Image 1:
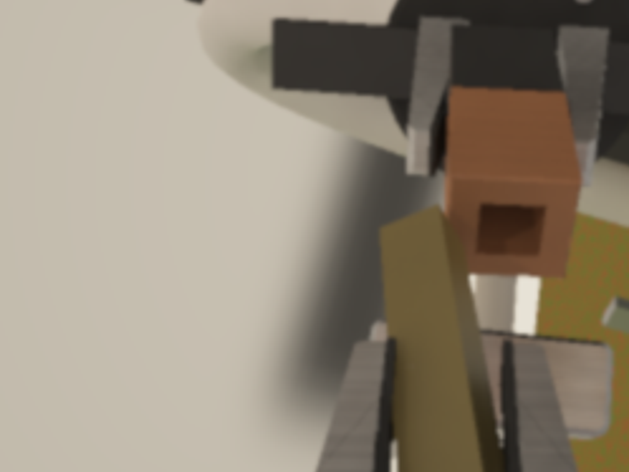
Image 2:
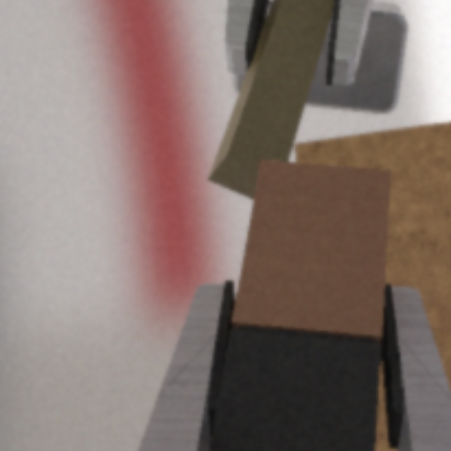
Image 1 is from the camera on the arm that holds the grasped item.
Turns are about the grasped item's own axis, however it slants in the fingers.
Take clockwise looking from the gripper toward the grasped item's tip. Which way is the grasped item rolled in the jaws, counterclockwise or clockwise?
counterclockwise
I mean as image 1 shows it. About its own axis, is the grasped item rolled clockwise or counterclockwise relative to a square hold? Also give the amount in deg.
counterclockwise, 24.3°
